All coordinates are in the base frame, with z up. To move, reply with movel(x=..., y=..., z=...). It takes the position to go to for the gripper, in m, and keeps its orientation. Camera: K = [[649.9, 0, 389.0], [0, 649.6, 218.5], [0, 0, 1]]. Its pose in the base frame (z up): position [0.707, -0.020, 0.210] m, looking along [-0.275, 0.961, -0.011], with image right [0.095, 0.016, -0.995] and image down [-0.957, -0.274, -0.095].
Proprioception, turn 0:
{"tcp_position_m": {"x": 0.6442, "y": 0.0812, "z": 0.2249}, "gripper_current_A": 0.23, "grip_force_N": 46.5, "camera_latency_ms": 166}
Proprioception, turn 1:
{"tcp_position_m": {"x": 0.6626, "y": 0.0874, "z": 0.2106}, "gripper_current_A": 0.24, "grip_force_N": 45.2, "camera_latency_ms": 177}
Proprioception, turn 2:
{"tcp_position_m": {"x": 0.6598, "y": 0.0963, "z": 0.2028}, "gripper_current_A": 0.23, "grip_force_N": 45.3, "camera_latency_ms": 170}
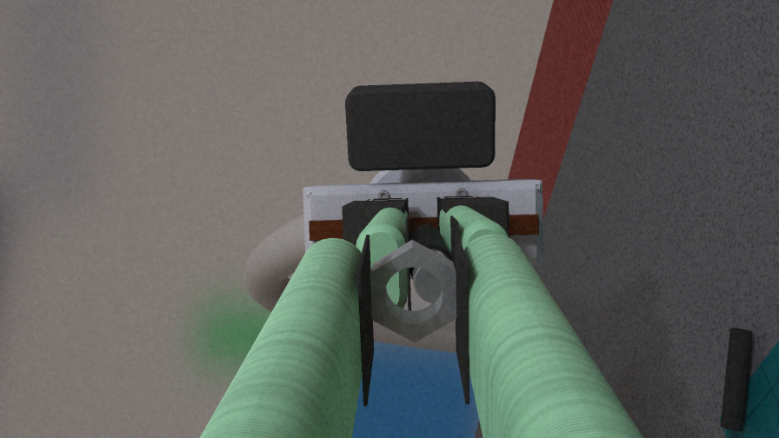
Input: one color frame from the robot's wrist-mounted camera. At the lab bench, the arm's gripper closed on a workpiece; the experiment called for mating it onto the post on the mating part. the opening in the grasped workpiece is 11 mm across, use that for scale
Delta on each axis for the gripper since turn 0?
{"x": 0.0156, "y": 0.0151, "z": -0.0221}
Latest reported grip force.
45.3 N
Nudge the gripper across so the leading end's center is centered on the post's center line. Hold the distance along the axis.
movel(x=0.6583, y=0.0958, z=0.1977)
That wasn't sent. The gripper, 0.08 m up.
movel(x=0.6598, y=0.0963, z=0.2828)
